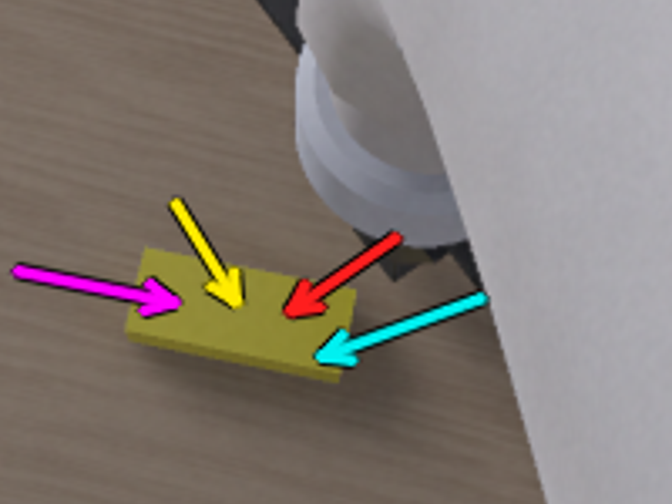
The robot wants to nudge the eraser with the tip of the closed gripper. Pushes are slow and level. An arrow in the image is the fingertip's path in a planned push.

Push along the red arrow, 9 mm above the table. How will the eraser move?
It slides, and turns clockwise by about 20° (seen from above).
